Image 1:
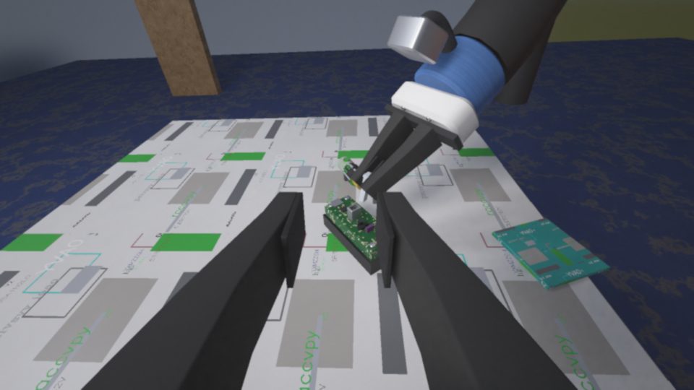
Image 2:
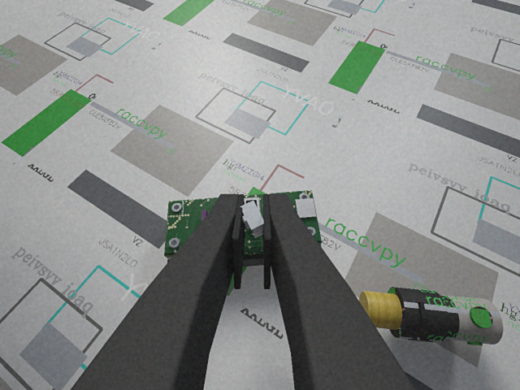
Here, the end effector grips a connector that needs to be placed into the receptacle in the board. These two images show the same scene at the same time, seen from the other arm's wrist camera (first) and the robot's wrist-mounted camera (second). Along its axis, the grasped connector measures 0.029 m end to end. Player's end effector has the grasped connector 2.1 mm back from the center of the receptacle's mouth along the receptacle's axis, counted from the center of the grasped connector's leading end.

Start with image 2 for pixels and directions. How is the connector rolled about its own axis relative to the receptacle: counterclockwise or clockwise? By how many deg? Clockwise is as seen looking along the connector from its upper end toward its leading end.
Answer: Counterclockwise, 22 degrees

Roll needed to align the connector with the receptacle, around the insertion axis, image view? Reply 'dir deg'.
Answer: cw 22

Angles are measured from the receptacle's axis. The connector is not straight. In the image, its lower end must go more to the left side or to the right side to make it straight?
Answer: left

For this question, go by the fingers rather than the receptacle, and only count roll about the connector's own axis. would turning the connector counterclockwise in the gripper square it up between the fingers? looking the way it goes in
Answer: no

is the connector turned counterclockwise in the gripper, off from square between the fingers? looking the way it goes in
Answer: yes

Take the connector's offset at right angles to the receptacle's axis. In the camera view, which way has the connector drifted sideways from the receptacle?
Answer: To the right

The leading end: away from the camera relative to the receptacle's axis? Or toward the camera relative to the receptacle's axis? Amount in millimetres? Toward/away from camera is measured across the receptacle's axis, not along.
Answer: Toward, 12 mm

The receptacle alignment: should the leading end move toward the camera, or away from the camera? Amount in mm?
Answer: Away, 12 mm

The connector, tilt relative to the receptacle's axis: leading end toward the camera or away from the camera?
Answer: Away

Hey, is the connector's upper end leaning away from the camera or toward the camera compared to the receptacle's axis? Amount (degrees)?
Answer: Toward, 11 degrees
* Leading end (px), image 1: (362, 200)
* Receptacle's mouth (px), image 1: (354, 207)
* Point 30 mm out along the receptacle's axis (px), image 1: (353, 181)
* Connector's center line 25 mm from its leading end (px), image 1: (367, 178)
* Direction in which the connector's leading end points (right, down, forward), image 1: [-0.14, 0.84, 0.52]
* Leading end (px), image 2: (256, 228)
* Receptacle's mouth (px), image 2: (251, 207)
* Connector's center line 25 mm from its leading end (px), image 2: (253, 217)
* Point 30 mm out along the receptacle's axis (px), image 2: (248, 175)
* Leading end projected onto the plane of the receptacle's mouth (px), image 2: (256, 229)
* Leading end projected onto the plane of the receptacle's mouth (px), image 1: (362, 201)
